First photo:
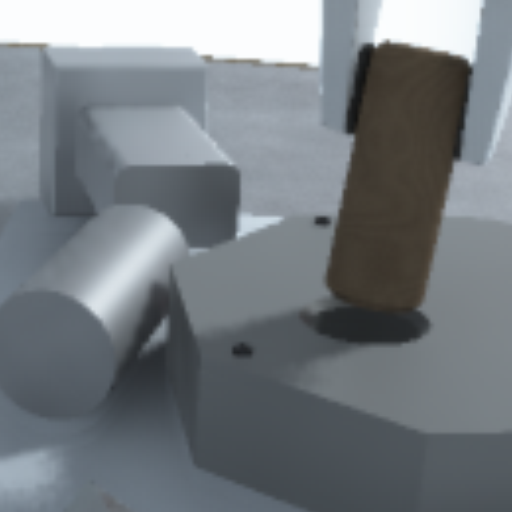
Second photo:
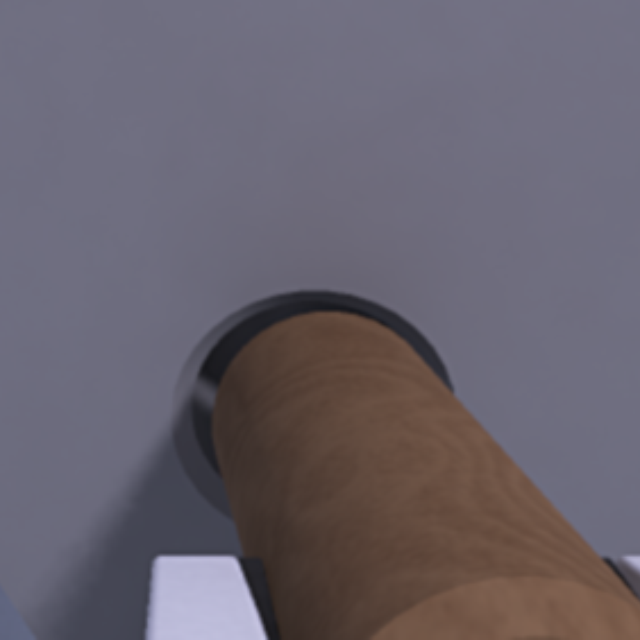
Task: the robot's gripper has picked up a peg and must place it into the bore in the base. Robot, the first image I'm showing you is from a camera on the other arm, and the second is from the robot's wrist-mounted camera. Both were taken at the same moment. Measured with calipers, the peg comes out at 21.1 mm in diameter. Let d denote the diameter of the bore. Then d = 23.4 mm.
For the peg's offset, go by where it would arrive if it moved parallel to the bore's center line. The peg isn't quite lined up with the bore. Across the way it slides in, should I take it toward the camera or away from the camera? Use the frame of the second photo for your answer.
away
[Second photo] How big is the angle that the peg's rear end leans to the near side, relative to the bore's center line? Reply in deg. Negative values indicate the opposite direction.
9
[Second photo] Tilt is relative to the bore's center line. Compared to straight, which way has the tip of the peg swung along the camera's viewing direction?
Away from the camera
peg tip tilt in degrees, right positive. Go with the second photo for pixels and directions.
-6
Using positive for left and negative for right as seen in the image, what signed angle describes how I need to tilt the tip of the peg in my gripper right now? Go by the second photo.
-6°
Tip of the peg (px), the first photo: (371, 301)
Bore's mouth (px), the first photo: (365, 319)
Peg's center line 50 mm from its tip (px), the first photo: (422, 65)
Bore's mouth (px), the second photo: (312, 420)
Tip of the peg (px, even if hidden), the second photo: (322, 415)
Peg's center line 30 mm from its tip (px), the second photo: (406, 570)
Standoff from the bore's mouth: 3.3 mm
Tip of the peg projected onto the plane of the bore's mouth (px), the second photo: (318, 398)
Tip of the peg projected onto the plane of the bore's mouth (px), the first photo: (370, 315)
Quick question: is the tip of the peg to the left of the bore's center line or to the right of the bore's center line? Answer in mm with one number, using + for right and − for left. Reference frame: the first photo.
1.0
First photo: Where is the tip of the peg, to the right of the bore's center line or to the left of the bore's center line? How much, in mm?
Right, 1.0 mm
